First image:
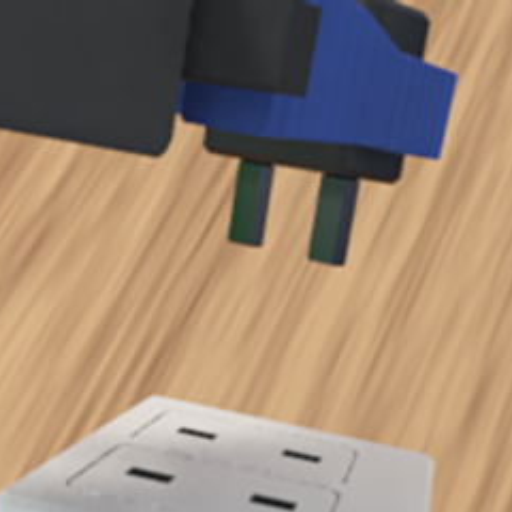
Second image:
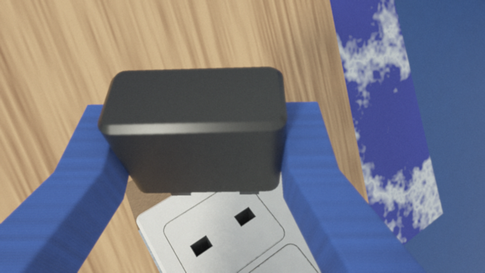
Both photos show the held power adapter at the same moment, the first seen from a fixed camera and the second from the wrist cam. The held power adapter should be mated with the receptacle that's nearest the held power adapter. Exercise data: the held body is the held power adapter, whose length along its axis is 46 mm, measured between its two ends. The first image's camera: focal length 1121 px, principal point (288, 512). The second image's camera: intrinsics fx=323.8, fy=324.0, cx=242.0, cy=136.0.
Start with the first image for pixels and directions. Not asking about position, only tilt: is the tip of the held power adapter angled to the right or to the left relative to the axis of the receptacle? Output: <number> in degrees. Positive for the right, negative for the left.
1

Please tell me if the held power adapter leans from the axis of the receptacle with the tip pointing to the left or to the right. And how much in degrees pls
Right, 1 degree

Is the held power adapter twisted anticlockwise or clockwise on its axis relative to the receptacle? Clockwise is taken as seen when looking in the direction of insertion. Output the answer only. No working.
Clockwise

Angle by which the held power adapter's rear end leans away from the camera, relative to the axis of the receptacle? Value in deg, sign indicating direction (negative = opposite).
1
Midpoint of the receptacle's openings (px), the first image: (249, 444)
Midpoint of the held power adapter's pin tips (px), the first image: (283, 254)
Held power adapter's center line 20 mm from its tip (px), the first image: (301, 147)
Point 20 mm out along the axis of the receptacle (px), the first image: (266, 348)
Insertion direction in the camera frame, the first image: [-0.18, 0.94, 0.29]
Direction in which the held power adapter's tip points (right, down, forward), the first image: [-0.17, 0.95, 0.28]
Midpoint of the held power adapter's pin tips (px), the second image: (215, 190)
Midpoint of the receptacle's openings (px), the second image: (223, 230)
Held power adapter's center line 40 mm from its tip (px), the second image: (197, 111)
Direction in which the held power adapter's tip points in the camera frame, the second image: [0.04, 0.58, 0.82]
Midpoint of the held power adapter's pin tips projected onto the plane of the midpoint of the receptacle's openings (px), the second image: (223, 230)
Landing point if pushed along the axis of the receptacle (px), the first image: (249, 444)
